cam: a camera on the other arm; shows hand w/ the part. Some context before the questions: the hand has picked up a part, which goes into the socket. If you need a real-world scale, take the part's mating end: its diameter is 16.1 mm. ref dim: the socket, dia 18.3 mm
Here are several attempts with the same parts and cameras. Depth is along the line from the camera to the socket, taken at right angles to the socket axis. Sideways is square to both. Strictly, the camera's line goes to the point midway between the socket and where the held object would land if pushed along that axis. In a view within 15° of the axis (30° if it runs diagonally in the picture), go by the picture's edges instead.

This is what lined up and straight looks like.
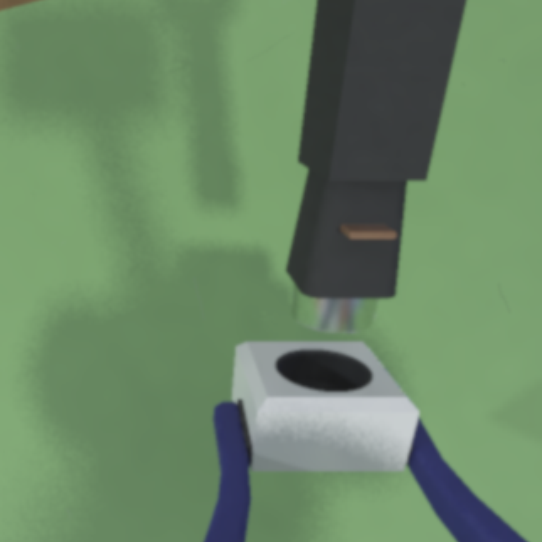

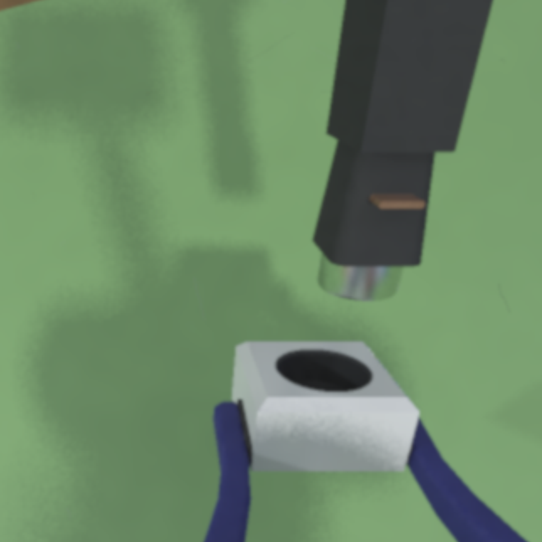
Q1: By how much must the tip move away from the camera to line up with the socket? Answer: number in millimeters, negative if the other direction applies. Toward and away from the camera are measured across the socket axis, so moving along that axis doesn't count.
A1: -9.0
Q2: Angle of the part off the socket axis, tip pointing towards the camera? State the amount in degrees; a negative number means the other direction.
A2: -2.1
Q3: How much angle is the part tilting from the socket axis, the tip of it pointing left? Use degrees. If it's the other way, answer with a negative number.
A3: 0.5
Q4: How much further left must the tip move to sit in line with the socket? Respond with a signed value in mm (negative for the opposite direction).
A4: 3.8
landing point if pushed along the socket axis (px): [344, 354]
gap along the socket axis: 15.5 mm

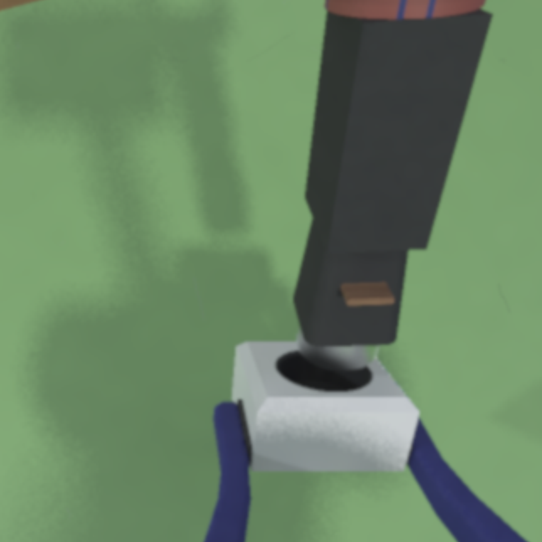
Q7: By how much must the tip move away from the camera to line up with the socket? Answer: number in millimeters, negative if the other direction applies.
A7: -1.6
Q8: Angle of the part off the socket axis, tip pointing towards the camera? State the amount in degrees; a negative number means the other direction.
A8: -13.2
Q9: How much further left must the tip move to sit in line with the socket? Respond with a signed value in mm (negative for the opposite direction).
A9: 1.9
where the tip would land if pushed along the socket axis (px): [332, 367]
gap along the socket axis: 4.6 mm

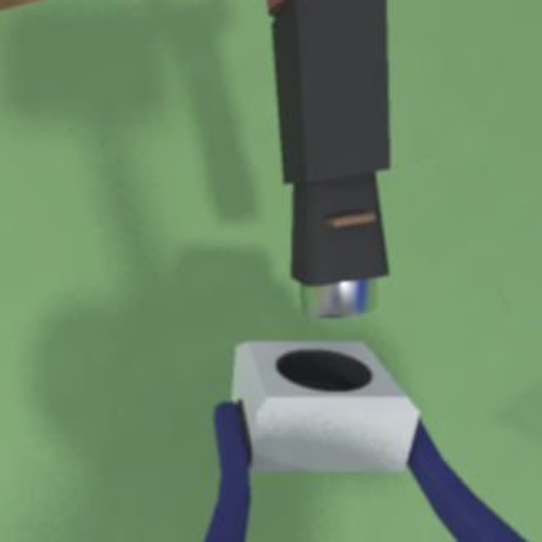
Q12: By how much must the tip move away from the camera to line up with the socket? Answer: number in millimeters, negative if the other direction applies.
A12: -13.7
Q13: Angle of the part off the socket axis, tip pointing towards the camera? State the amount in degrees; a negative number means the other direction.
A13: 7.5
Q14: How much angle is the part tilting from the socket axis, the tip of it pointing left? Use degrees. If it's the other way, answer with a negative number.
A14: -11.8
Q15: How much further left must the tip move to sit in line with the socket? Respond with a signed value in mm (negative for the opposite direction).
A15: 1.2
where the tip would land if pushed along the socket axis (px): [333, 343]
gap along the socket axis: 8.2 mm
